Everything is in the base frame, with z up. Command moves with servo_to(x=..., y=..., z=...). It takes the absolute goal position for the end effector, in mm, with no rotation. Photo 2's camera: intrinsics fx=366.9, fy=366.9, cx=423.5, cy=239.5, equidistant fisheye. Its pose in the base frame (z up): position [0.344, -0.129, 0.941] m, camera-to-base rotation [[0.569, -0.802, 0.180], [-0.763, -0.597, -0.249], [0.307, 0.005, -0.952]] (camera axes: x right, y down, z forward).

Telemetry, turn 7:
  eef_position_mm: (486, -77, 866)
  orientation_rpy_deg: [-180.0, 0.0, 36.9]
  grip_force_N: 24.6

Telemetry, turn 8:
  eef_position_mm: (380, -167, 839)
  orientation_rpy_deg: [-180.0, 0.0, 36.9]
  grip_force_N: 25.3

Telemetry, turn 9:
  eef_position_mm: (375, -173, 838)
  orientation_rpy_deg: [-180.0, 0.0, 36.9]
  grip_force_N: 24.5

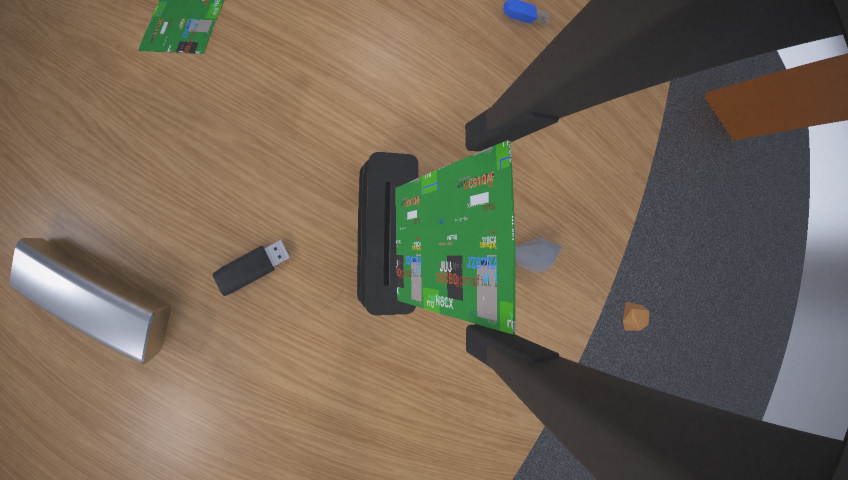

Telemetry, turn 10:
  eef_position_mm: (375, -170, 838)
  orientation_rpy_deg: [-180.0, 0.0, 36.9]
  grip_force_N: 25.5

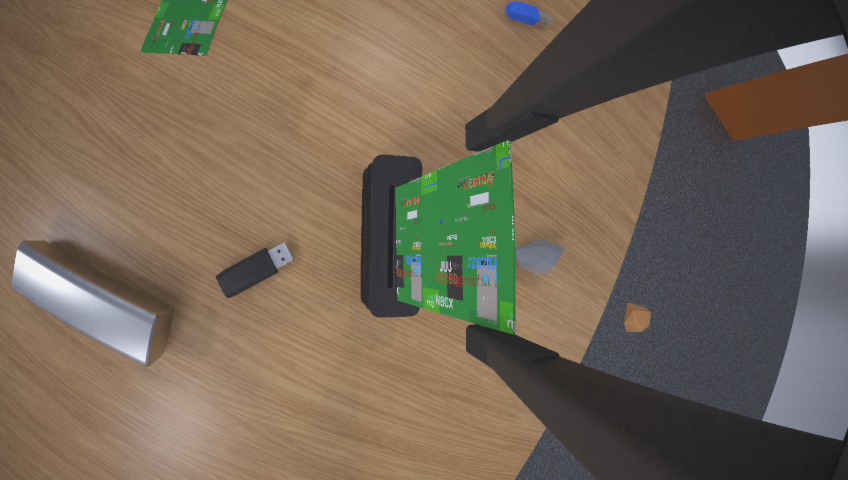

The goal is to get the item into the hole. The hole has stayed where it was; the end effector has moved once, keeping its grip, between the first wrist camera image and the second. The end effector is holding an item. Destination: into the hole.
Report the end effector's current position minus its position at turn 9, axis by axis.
(0, 3, 0)

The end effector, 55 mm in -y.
servo_to(x=375, y=-225, z=838)

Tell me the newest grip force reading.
25.5 N
